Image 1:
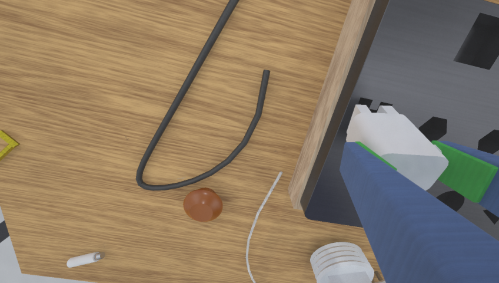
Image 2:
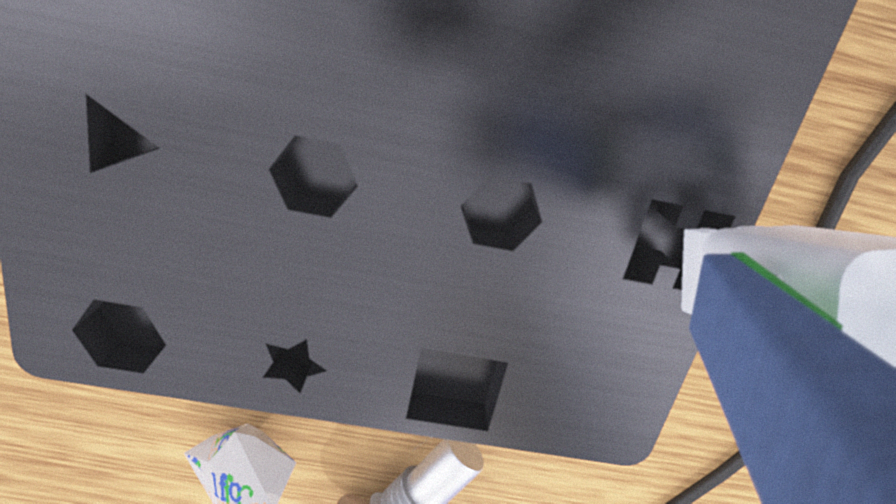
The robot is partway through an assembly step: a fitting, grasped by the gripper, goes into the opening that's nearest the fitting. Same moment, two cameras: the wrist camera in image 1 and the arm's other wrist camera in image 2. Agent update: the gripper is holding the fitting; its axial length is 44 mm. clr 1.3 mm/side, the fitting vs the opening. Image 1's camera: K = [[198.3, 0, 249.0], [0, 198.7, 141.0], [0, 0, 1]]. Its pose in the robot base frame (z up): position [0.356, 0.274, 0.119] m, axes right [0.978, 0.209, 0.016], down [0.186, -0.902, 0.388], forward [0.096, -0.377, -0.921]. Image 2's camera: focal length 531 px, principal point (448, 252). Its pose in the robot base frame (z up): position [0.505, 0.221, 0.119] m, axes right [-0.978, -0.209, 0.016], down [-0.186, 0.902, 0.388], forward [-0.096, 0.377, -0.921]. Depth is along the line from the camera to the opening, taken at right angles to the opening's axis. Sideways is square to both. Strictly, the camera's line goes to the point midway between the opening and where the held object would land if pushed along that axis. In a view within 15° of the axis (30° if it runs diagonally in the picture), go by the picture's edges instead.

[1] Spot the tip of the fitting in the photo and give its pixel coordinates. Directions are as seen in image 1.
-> (367, 119)
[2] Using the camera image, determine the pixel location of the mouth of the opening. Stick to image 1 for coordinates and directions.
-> (369, 117)
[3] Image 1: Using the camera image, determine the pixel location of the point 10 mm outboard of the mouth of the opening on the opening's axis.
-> (379, 122)
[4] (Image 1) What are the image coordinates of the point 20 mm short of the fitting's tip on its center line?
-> (380, 139)
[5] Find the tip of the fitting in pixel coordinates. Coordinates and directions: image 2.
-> (718, 267)
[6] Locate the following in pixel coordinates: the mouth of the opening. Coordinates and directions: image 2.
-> (677, 248)
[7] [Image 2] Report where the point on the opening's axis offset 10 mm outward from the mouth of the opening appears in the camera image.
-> (696, 265)
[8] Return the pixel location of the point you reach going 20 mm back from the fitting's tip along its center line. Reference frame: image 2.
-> (786, 285)
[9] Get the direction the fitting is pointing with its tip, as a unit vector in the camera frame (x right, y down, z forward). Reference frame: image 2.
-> [-0.16, -0.14, 0.98]
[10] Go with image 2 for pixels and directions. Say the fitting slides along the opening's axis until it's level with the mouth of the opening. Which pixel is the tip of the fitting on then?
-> (702, 253)
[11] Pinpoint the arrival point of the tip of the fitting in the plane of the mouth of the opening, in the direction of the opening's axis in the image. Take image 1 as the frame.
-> (359, 115)
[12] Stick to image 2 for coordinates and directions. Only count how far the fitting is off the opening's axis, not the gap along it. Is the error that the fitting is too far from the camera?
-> Yes
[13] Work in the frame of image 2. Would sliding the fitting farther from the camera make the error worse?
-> Yes
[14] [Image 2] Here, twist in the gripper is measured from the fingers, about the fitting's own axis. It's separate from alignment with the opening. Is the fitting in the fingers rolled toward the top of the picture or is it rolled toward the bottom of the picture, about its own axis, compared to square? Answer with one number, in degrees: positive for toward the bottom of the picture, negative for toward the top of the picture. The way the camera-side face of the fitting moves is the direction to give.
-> 1
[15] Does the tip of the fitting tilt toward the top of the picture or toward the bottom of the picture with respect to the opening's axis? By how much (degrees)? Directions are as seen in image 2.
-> down, 17 deg
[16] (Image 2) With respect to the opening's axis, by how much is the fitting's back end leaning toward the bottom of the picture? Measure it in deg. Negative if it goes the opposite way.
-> -17
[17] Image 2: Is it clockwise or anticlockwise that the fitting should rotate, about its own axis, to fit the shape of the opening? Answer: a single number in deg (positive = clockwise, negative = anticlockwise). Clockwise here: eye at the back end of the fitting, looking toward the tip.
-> 12
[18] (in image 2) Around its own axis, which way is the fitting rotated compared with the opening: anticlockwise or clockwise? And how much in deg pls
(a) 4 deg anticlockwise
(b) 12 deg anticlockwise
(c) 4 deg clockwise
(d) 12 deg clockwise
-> b
